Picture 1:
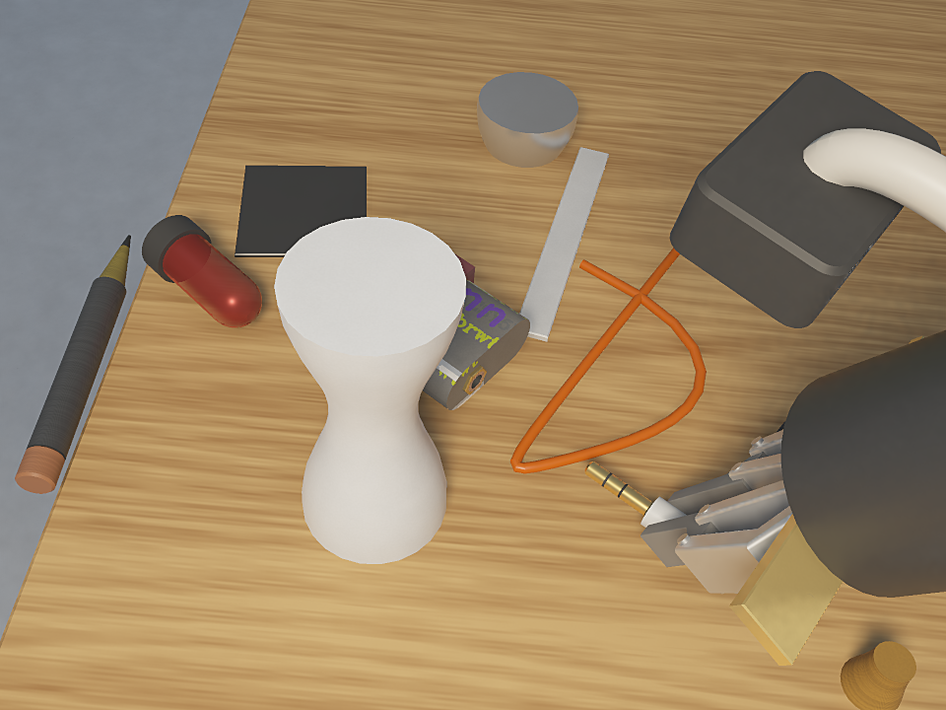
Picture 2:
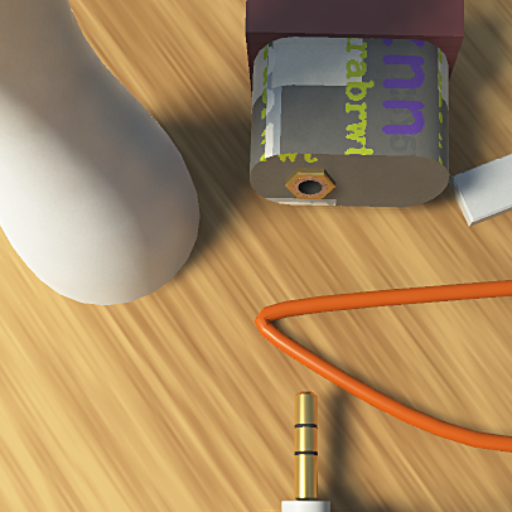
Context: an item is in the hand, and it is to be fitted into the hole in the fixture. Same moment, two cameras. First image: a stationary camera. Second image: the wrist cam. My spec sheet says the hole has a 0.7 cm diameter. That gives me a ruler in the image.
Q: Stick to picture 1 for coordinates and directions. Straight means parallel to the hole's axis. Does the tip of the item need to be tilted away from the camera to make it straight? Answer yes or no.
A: yes
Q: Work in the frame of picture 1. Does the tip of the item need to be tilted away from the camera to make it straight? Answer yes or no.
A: yes
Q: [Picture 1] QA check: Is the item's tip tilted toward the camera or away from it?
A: The tip is tilted 2.1° toward the camera.
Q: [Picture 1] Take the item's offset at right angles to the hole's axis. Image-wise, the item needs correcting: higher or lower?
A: Higher
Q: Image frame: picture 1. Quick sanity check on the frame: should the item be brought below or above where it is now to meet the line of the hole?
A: Above
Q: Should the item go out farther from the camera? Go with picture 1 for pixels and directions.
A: No
